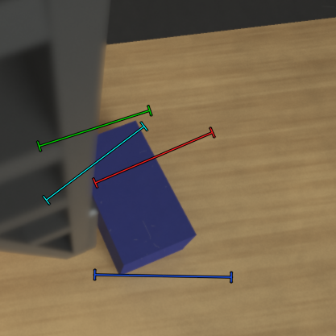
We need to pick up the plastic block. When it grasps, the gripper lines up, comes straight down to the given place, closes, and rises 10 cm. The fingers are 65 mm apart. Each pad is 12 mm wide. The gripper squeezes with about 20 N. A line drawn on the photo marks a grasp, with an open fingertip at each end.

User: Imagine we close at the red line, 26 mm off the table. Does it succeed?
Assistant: No.
